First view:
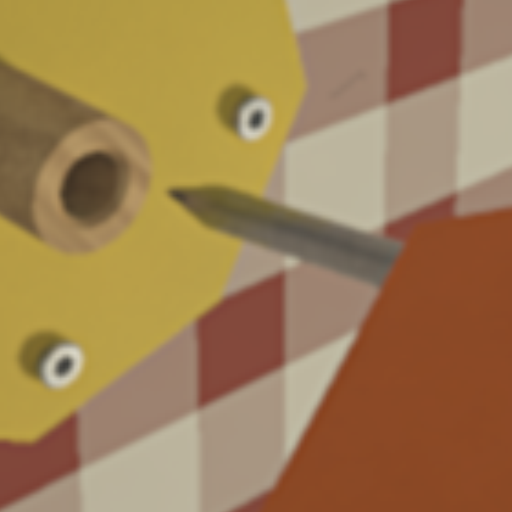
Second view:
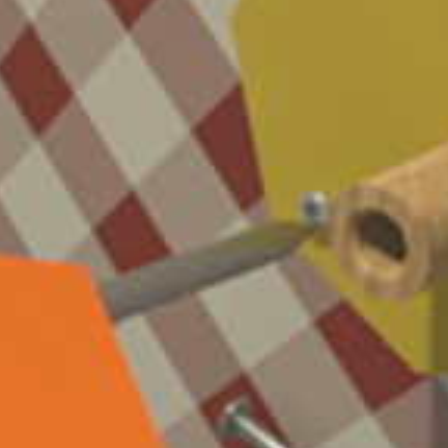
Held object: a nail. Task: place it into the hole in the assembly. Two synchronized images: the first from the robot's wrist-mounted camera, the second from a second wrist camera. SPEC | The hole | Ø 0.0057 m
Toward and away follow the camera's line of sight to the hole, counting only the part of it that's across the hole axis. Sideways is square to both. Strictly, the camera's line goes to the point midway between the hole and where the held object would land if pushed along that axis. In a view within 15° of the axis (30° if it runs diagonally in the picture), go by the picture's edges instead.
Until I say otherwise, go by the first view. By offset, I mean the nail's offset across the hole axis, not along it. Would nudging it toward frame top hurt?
Yes

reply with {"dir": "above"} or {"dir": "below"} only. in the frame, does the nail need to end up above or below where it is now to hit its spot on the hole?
{"dir": "below"}

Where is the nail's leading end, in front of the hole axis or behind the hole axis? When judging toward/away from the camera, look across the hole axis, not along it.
behind

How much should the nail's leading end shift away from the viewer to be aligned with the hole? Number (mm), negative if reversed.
-2.9

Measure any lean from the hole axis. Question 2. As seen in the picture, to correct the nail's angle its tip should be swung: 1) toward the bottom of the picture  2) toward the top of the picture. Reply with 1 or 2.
2

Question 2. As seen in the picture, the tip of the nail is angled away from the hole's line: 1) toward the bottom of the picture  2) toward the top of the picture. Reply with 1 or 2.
1
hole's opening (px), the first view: (94, 187)
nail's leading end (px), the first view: (169, 191)
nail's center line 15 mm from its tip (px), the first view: (309, 238)
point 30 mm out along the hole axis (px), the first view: (362, 335)
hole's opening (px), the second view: (377, 243)
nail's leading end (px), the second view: (321, 223)
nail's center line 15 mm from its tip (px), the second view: (190, 272)
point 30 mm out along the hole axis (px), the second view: (137, 362)
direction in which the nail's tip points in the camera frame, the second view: [0.84, -0.22, 0.49]
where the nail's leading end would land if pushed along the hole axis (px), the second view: (353, 208)
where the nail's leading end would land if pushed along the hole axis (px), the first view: (133, 172)
